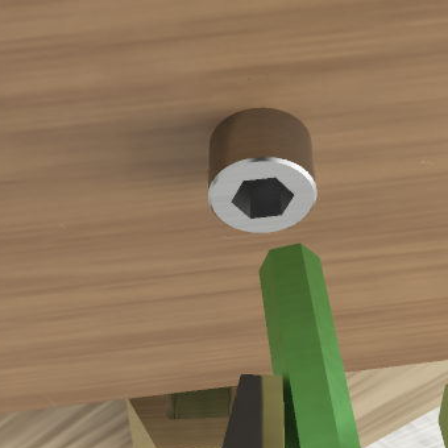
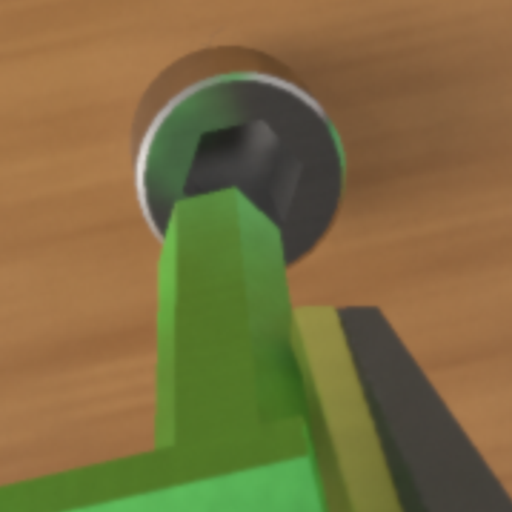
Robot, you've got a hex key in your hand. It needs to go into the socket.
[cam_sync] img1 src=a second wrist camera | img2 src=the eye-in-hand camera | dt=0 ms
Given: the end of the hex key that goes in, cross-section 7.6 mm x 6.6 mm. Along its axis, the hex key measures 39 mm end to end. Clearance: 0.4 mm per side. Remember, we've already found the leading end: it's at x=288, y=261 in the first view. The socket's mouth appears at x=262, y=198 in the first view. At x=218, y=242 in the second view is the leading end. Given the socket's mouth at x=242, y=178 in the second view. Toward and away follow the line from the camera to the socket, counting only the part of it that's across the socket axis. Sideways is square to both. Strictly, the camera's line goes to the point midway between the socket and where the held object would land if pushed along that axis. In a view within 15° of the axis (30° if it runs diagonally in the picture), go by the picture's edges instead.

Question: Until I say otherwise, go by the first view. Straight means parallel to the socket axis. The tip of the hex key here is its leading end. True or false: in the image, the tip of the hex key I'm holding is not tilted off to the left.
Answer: False

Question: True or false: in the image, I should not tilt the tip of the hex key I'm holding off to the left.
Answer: True

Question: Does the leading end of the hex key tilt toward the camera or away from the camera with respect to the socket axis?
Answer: Away

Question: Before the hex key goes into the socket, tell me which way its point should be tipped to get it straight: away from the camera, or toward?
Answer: Toward
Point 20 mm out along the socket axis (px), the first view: x=267, y=323
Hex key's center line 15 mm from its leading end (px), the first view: x=306, y=363
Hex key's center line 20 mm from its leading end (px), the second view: x=227, y=379
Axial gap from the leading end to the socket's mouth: 11.5 mm
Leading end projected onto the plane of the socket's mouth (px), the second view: x=202, y=192
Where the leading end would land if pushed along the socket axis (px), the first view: x=284, y=194

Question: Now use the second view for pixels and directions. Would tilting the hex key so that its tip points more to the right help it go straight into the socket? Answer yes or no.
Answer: no

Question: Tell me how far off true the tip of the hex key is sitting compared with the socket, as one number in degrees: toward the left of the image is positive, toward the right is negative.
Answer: -5°
